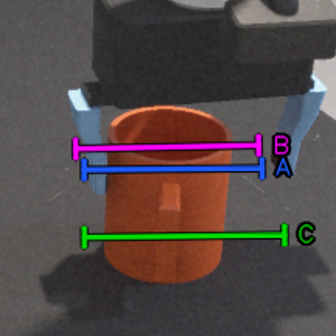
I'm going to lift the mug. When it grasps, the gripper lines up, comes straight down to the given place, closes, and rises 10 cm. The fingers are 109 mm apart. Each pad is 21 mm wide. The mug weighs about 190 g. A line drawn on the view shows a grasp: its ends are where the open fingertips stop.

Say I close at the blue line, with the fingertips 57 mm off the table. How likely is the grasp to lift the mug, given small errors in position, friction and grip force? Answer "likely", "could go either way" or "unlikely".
likely
